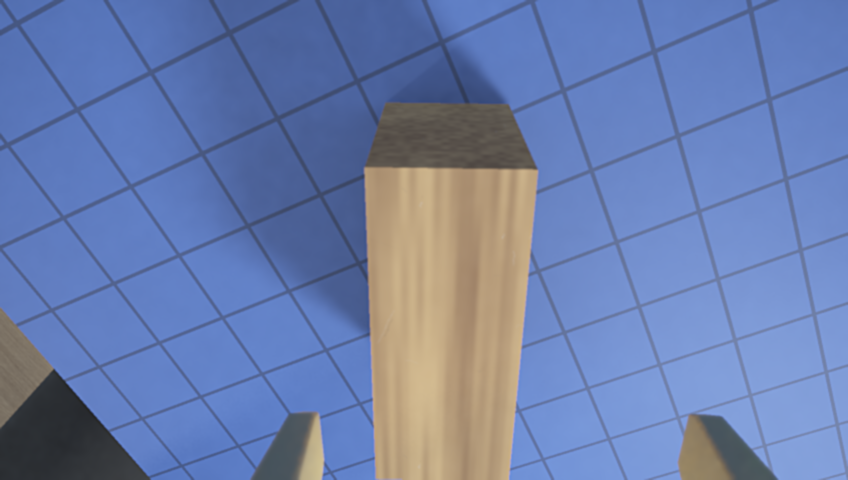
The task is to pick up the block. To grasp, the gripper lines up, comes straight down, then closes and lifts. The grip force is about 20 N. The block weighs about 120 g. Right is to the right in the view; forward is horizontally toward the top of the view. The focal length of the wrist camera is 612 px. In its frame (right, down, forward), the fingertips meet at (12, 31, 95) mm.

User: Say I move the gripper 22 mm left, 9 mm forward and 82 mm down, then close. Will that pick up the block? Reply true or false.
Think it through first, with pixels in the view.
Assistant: Open fingertips: (289, 192) and (496, 192)
Their height above the table: 27 mm
Way in: a finger hits the block at (508, 262).
Answer: false

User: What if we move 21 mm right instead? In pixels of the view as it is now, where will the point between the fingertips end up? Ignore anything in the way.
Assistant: (638, 438)

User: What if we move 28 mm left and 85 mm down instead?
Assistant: (374, 216)

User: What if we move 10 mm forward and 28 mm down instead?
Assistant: (489, 289)

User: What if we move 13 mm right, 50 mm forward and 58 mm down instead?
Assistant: (549, 45)

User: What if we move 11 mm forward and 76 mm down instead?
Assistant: (475, 193)
